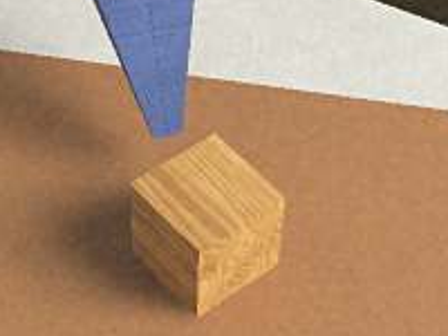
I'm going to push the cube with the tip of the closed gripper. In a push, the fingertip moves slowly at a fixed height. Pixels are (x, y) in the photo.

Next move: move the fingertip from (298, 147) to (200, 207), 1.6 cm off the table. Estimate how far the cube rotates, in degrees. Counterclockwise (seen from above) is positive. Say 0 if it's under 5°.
26
